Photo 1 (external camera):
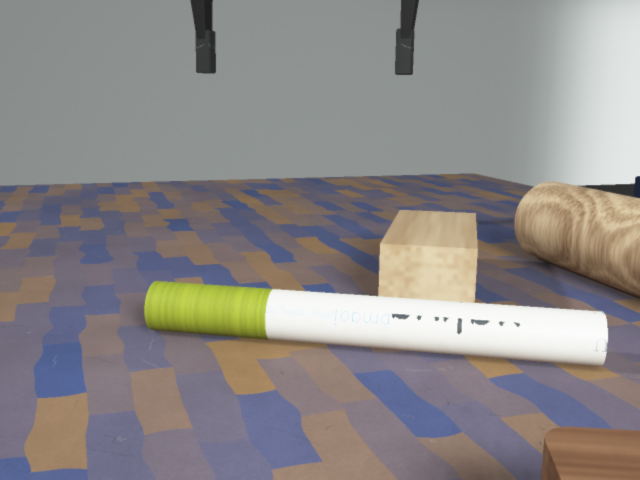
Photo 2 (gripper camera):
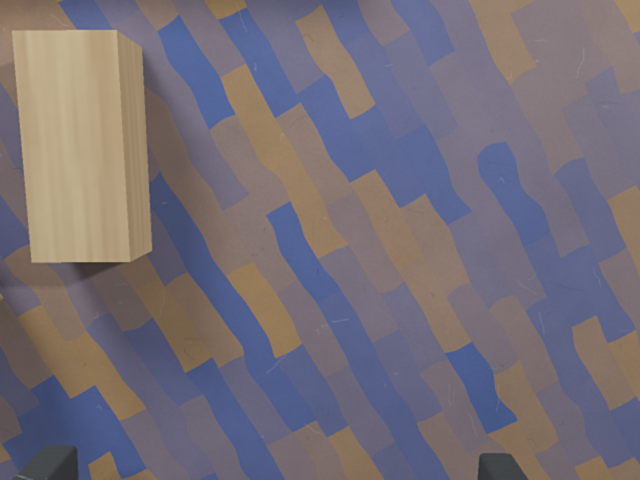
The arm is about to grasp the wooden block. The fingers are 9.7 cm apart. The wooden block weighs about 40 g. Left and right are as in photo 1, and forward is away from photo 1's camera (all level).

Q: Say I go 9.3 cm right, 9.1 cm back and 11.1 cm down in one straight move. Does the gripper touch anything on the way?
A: Yes
